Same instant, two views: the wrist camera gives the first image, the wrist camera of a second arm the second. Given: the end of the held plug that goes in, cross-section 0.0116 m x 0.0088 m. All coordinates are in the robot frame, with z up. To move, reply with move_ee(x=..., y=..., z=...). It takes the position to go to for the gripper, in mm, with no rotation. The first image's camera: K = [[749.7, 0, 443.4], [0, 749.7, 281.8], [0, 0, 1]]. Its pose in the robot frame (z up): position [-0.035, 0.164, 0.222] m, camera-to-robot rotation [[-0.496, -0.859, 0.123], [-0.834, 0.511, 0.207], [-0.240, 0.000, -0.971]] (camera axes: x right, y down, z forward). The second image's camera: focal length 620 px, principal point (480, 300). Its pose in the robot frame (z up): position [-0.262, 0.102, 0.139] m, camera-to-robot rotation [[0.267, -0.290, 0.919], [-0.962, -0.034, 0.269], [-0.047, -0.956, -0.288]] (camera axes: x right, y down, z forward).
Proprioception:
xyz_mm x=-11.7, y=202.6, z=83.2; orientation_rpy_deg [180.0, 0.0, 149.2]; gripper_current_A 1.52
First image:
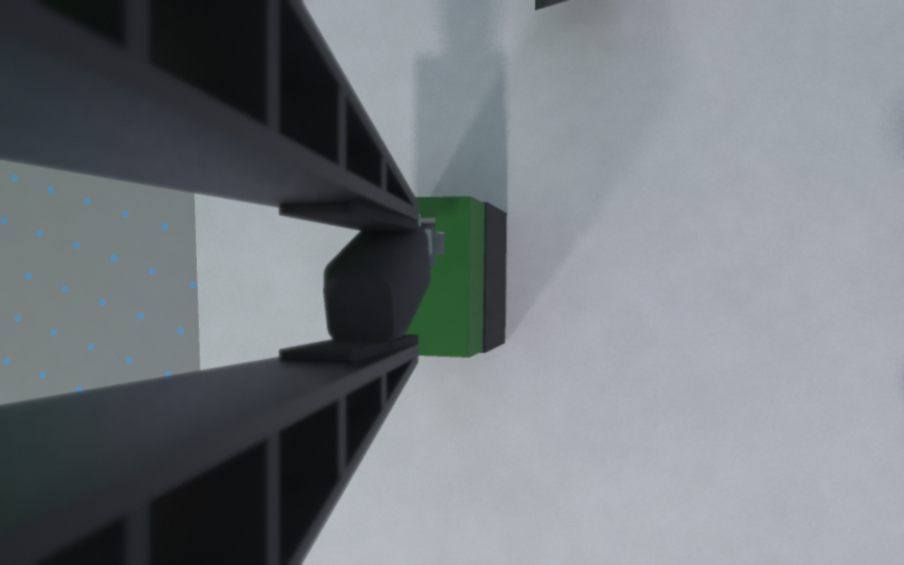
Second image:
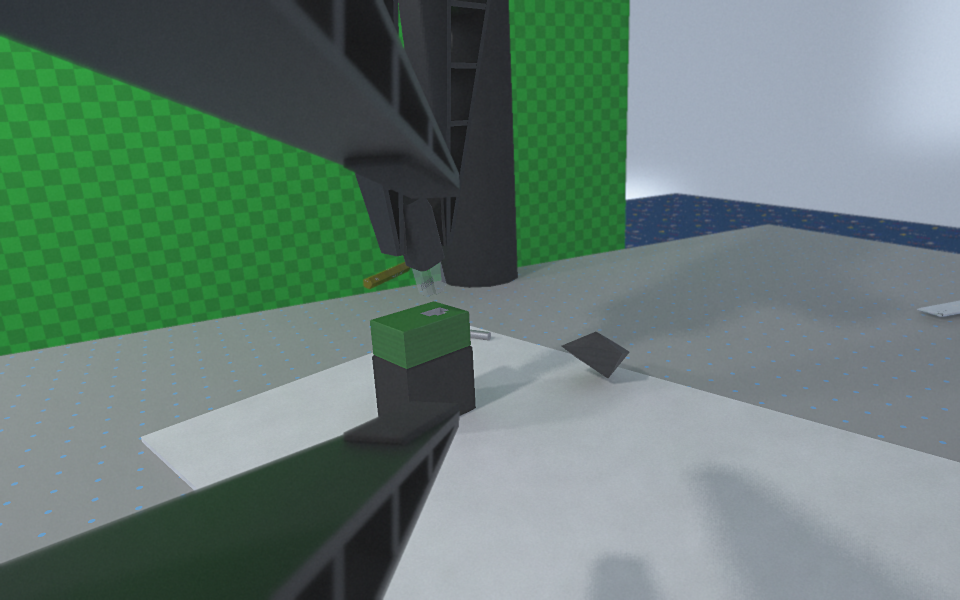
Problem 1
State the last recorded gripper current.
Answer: 1.52 A
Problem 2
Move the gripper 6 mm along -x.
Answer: move_ee(x=-17.7, y=202.6, z=83.2)
